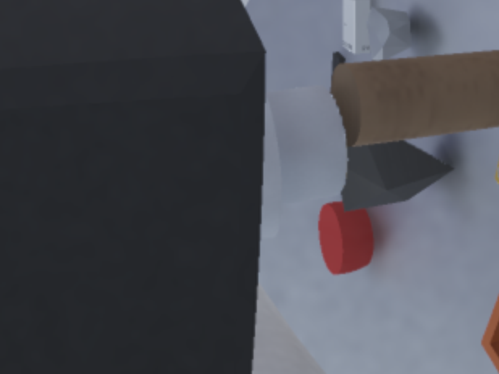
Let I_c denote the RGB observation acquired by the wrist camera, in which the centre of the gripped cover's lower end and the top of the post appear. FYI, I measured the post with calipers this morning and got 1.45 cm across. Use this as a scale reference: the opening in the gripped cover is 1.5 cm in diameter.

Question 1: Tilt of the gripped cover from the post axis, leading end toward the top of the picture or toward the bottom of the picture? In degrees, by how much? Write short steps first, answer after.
Leading end at (328, 140)
10 mm back along its center line: (275, 148)
If it were straight, that would be at (275, 146)
The difference has a component of 1.6 px toward the bottom of the picture
At about 5.67 px/mm, that's 1.6 / 5.67 = 0.3 mm
Its back end leans asin(0.3 / 10) = 2° that way, so its leading end points toward the top of the picture
So: up, 2 deg
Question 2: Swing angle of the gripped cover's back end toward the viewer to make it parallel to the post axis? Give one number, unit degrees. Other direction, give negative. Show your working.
If it were straight, the gripped cover would be seen about 71° from end-on
It's seen about 72° from end-on
Its back end leans 72 - 71 = 1° away from the viewer, so its leading end points toward the viewer
So: 1
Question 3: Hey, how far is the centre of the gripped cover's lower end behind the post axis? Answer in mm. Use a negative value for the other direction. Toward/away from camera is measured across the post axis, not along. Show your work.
Leading end at (328, 140), post at (345, 105)
Gap along the axis ≈ 2.2 mm
Pushed straight on, it lands at (339, 138)
Its miss has a component of 9.5 px away from the viewer
Scale that way ≈ 1.97 px/mm
Offset = 9.5 / 1.97 = 4.8 mm
So: 4.8
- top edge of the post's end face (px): (339, 63)
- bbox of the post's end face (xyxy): [330, 63, 361, 146]
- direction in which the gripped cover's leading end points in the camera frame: [0.99, -0.14, 0.02]
